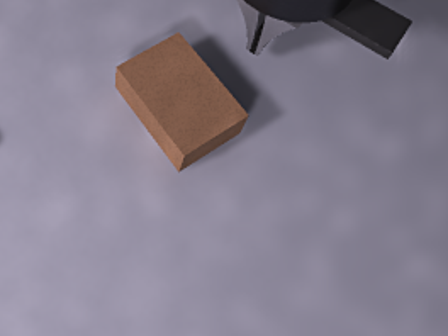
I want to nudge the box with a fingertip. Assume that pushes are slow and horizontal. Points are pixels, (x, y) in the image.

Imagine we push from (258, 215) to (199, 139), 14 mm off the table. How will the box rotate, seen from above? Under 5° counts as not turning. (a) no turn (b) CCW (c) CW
a
